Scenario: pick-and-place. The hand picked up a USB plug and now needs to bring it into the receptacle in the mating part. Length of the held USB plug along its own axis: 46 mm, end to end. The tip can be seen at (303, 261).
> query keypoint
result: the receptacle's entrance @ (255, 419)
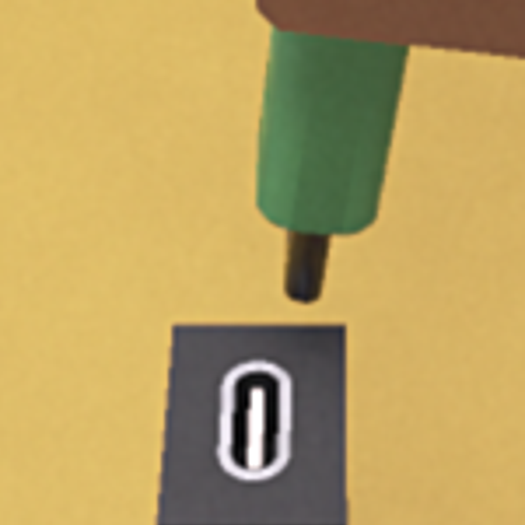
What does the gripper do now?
Swing the USB plug's tail end 8° left, pivoting on its tip. Shift the USB plug 4 mm left and 8 mm towards the camera. Then guide it straight in.
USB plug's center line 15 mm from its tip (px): (332, 76)
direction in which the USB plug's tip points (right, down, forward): [-0.13, 0.64, 0.76]
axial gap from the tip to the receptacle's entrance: 7 mm
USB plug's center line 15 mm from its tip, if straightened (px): (298, 74)
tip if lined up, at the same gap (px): (251, 349)
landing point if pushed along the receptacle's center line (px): (305, 332)
